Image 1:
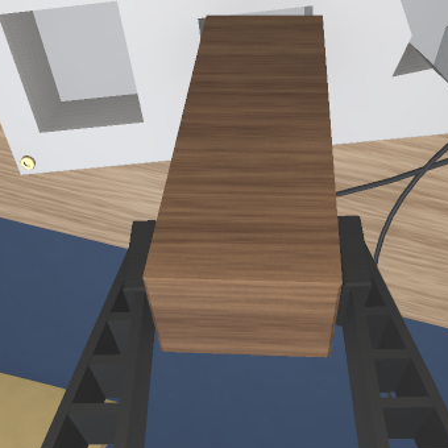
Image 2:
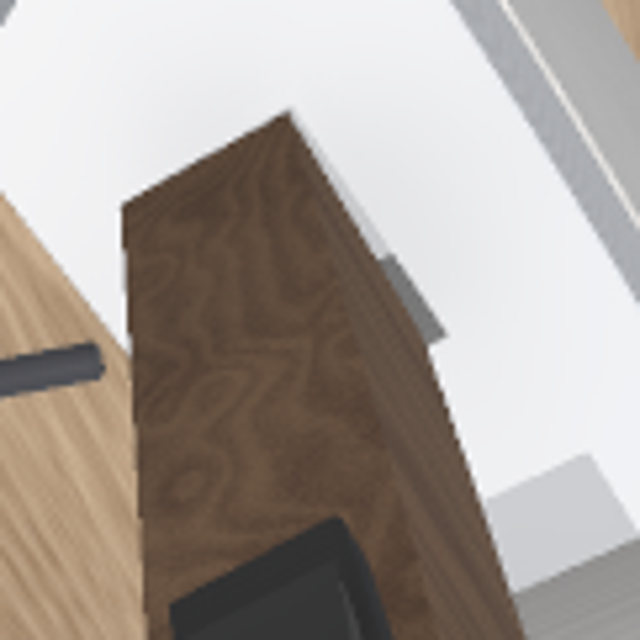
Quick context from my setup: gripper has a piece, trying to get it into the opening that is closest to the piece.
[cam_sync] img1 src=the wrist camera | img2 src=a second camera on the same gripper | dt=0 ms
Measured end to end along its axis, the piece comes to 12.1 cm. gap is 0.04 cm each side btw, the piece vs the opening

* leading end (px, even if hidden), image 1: (264, 51)
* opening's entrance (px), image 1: (258, 52)
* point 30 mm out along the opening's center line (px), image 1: (260, 79)
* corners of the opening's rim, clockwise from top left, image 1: (197, 18), (313, 5), (313, 83), (208, 94)
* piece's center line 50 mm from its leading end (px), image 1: (257, 132)
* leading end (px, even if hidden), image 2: (276, 270)
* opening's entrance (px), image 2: (292, 267)
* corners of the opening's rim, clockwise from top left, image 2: (130, 198), (291, 105), (448, 335), (291, 414)
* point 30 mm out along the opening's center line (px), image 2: (273, 385)
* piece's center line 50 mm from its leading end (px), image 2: (323, 481)
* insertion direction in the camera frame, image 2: [0.21, -0.53, 0.82]
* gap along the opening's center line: 3.5 mm
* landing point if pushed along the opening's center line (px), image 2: (278, 258)
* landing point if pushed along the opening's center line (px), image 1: (263, 49)

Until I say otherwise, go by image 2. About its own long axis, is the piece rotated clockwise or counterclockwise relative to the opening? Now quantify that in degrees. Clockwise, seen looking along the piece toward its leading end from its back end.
clockwise, 4°

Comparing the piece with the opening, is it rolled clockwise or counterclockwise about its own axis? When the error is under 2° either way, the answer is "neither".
clockwise

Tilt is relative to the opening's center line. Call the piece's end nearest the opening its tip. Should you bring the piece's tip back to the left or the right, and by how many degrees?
The right, 10°

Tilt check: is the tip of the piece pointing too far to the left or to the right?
left

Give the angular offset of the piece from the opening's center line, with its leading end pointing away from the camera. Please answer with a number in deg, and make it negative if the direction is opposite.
3

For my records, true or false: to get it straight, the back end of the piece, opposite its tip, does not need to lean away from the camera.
False

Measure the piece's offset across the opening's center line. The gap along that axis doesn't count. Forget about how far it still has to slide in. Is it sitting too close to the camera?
Yes

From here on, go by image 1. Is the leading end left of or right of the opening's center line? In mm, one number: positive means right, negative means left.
2.1

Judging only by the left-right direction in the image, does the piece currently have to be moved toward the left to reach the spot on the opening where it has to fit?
Yes

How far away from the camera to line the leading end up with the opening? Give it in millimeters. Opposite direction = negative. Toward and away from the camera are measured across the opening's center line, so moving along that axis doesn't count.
0.8
